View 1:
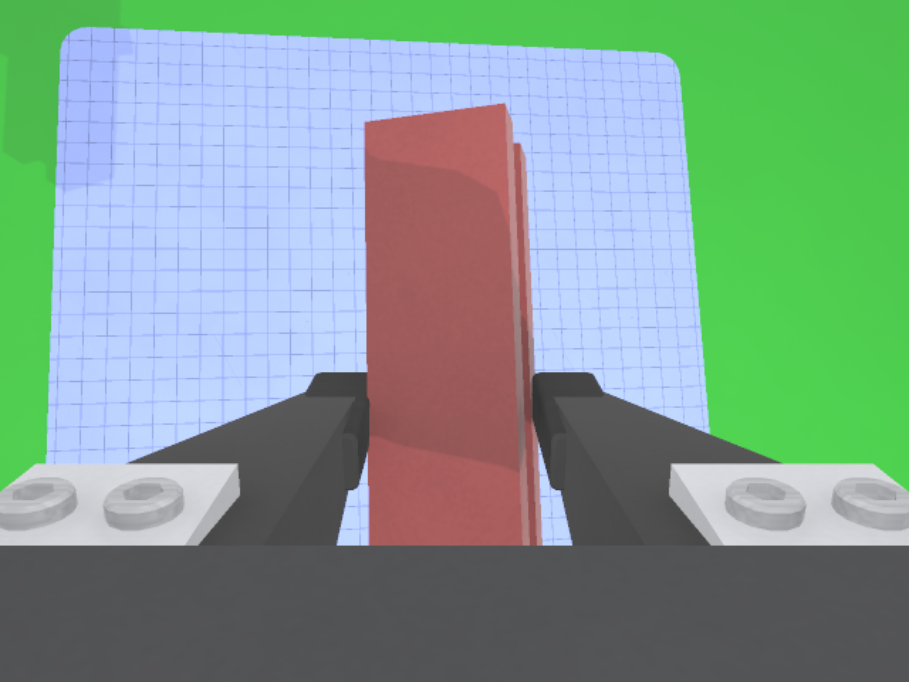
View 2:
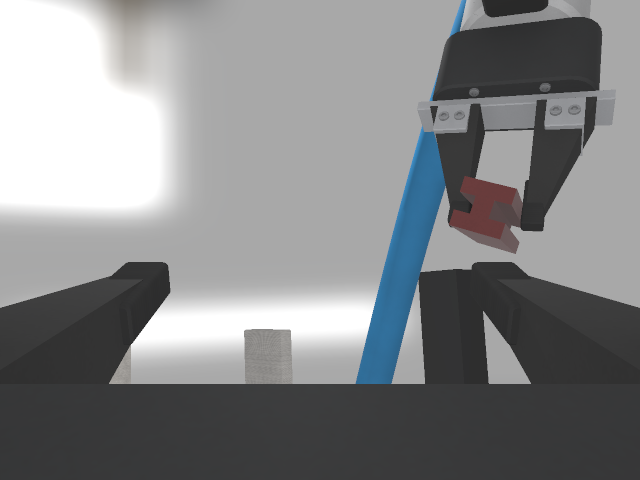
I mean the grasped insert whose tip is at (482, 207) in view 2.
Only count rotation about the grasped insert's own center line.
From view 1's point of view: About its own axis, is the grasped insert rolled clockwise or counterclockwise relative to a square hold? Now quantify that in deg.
13 deg counterclockwise
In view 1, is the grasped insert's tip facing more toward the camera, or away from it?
Away
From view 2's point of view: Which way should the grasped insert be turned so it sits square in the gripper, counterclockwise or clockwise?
Counterclockwise
